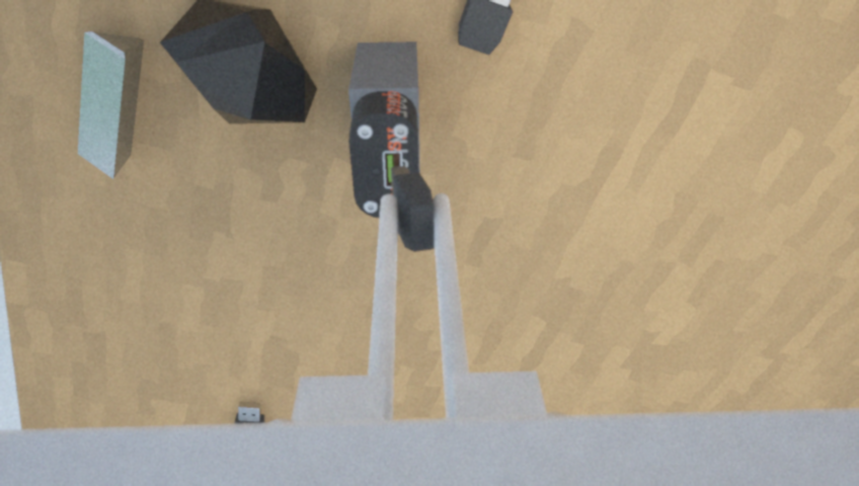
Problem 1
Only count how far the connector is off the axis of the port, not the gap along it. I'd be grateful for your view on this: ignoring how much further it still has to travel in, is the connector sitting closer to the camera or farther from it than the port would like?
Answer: closer

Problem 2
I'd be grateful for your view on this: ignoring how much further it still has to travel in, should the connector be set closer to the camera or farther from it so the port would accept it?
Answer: farther

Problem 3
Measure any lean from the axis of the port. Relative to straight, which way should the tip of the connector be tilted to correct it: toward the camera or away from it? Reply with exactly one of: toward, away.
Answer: toward

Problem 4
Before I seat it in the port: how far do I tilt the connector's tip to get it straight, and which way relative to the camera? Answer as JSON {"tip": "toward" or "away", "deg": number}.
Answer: {"tip": "toward", "deg": 10.3}

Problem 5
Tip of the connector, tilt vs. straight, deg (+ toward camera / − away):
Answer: -10.3°

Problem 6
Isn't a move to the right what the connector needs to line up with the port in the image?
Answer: No

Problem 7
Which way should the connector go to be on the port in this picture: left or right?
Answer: left

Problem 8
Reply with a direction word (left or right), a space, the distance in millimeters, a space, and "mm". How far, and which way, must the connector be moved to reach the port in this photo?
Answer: left 1.9 mm

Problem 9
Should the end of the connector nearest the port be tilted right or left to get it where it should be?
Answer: right

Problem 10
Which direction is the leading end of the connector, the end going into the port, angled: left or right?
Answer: left
